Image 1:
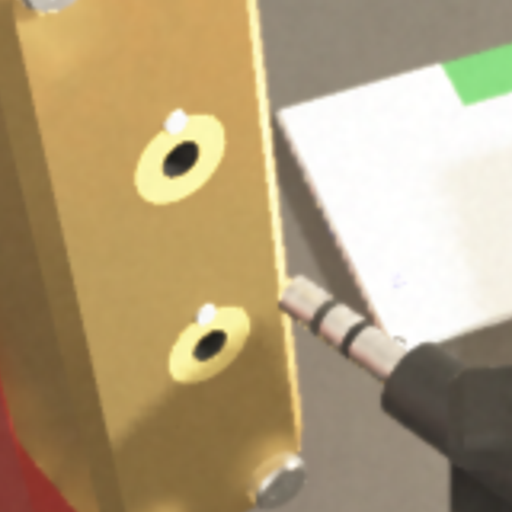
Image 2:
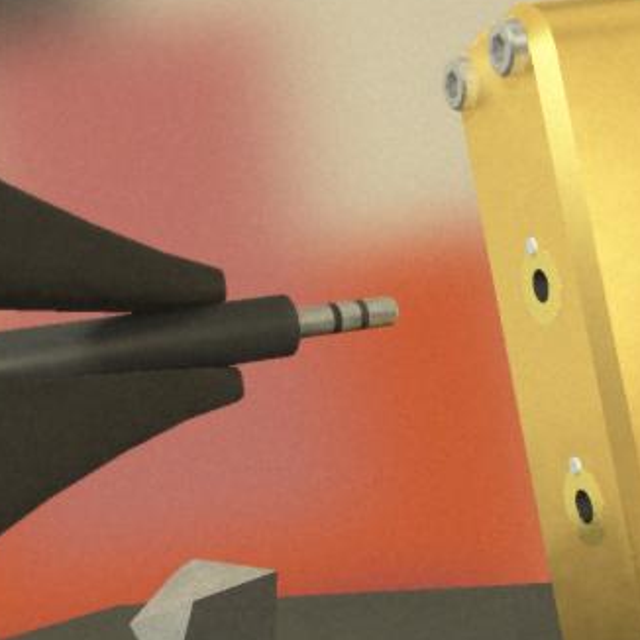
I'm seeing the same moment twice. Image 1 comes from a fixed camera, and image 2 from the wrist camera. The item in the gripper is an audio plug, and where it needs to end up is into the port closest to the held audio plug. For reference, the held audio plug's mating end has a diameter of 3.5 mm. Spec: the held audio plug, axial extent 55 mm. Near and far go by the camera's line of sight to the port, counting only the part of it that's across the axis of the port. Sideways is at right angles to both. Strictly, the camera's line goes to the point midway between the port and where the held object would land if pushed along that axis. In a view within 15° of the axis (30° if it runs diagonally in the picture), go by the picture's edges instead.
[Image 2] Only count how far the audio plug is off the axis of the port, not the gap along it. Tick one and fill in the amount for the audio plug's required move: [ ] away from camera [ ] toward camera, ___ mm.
Toward camera, 1.2 mm
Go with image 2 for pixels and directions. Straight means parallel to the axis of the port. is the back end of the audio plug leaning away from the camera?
no
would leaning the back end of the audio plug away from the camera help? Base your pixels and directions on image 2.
yes
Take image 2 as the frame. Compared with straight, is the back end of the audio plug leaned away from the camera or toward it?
Toward the camera
